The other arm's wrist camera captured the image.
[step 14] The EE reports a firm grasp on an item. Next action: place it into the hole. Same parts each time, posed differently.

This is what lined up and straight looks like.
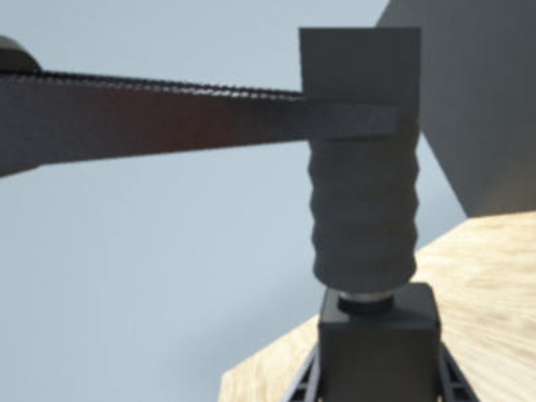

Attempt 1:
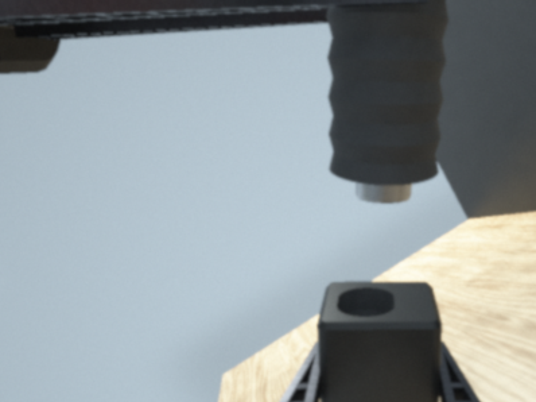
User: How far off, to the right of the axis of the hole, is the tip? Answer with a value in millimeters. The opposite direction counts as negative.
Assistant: 4.8

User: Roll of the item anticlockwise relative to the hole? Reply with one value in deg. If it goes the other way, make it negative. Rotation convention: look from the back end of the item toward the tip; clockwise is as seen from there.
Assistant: 0

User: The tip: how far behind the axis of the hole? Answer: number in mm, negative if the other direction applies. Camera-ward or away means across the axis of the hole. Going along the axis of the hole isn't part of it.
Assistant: 4.1

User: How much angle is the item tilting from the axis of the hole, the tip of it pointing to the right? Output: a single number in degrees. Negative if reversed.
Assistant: -2

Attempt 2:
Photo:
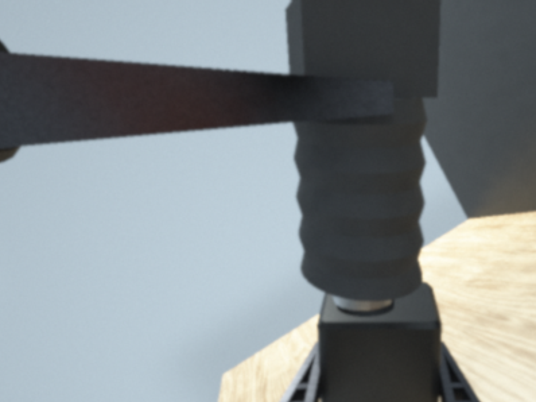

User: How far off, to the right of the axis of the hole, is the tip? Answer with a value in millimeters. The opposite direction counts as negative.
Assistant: -1.3

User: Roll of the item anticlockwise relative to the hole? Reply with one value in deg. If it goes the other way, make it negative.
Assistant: 13

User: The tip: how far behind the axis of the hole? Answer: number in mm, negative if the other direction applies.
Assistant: -16.4

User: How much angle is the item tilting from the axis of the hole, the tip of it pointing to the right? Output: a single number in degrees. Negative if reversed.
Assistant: 0

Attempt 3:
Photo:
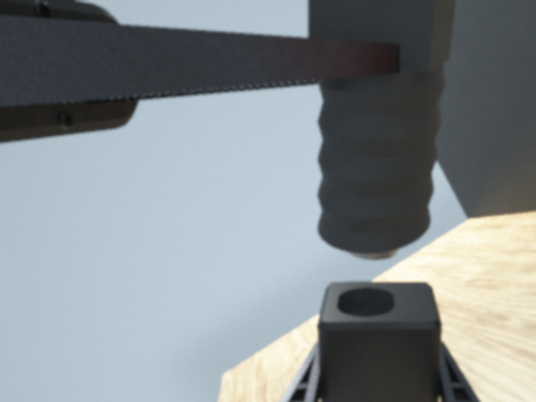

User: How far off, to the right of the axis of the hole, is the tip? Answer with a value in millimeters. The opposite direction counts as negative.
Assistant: 2.5

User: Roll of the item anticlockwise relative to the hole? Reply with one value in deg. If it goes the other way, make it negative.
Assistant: -14

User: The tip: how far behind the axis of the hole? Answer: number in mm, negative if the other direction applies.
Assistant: 0.5

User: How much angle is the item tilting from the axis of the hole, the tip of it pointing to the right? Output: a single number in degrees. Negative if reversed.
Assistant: -3

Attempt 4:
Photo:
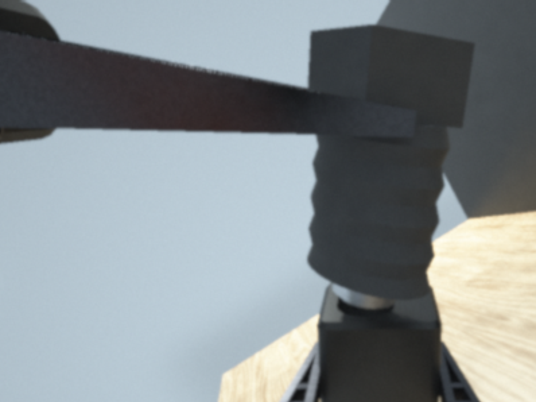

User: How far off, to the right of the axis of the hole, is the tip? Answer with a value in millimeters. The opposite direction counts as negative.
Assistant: -0.6

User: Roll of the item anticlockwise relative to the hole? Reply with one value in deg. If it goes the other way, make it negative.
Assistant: 28

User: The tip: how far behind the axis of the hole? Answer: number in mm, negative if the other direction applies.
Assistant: -3.7

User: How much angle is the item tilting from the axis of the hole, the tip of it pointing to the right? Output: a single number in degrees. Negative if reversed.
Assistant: -6
